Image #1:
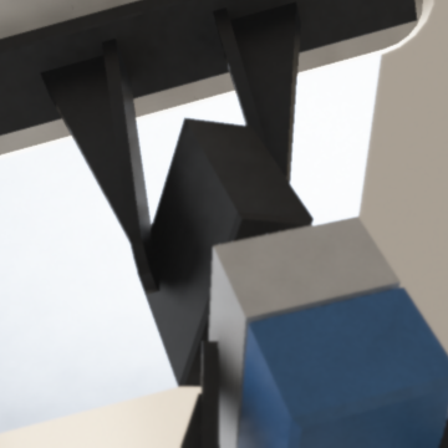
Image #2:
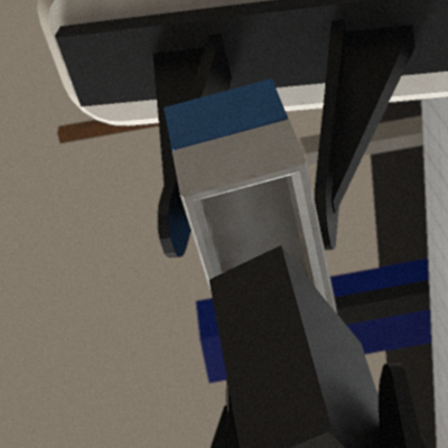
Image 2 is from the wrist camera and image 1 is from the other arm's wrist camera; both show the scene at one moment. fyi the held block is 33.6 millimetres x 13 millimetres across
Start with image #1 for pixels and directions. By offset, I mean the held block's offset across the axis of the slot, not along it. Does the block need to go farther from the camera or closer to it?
Closer to the camera, by 2 mm.
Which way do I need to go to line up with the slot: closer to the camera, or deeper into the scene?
Closer to the camera.
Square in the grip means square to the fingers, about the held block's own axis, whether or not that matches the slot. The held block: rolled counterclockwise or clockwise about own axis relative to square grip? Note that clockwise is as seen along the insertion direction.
Counterclockwise
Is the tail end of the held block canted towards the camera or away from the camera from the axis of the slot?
Away
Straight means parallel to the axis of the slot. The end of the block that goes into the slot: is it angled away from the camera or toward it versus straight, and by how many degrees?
Toward the camera, 8.3°
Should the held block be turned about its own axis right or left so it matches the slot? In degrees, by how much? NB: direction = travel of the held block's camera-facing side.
Left, 17.4°
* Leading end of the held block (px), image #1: (245, 307)
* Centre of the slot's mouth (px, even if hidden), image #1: (275, 330)
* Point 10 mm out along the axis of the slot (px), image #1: (251, 282)
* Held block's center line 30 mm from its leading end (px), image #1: (194, 203)
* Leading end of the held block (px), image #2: (288, 310)
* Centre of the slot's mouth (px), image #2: (267, 270)
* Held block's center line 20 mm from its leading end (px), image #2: (317, 416)
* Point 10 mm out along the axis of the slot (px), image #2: (279, 311)
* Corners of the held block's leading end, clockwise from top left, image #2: (214, 276), (278, 246), (355, 340), (297, 365)
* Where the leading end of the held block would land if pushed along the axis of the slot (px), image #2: (279, 279)
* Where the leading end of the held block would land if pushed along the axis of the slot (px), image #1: (263, 345)
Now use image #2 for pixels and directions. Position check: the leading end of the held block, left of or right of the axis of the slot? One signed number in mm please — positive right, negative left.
+2
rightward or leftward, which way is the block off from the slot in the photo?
rightward
